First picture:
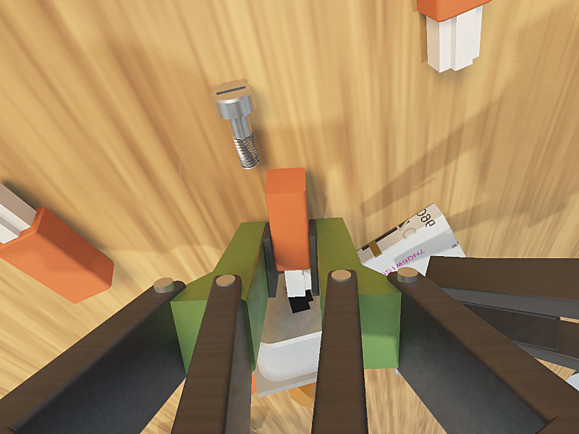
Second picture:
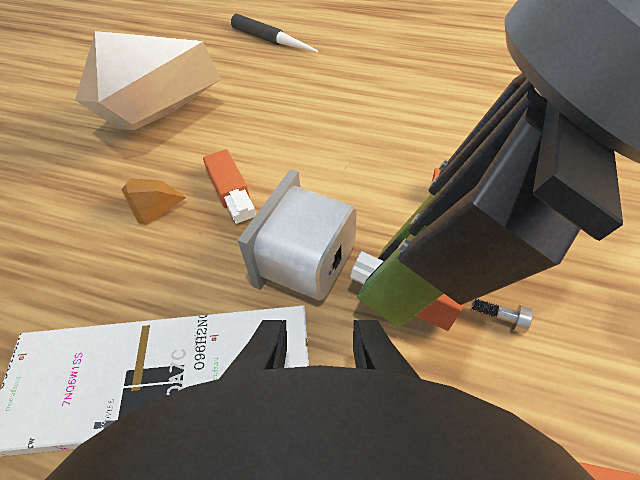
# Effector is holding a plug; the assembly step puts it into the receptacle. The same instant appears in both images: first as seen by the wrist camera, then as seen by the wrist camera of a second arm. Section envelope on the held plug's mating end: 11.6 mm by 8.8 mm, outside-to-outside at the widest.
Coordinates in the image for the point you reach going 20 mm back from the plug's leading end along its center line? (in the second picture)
(397, 284)
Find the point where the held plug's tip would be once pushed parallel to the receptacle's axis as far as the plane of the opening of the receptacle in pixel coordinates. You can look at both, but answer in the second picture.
(337, 258)
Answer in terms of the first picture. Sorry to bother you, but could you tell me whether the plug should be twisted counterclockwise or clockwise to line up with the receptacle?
Counterclockwise
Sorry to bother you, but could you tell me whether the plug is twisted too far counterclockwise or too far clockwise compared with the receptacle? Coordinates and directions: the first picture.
Clockwise
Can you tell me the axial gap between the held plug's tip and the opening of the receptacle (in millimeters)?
9
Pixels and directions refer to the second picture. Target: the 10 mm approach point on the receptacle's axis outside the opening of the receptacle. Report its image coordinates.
(358, 265)
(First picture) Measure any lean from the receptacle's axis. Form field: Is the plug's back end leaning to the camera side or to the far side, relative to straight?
The back end leans 7.6° to the far side.
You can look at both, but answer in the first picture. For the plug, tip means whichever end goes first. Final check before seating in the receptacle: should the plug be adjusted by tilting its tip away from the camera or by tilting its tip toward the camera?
It should be adjusted by tilting its tip 7.6° away from the camera.
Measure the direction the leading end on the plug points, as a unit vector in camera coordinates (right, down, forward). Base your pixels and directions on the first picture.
[0.08, 0.80, 0.59]
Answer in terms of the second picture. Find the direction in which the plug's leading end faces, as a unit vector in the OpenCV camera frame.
[-0.89, -0.41, 0.19]
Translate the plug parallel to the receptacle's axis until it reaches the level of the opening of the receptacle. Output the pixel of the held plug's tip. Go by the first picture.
(297, 298)
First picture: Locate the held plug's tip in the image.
(296, 285)
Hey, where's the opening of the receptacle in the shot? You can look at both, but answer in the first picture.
(297, 298)
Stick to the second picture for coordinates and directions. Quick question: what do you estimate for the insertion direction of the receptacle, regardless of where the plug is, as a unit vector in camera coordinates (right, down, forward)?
[-0.89, -0.33, 0.30]
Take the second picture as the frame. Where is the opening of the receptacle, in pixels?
(337, 257)
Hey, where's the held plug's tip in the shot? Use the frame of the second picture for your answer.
(355, 264)
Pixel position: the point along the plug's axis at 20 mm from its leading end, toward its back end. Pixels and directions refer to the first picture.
(292, 246)
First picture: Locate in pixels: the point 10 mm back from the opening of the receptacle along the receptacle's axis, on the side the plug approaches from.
(296, 283)
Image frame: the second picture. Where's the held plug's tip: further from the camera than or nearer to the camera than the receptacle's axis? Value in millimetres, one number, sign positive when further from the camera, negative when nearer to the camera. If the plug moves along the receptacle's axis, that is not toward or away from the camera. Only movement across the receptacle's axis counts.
0
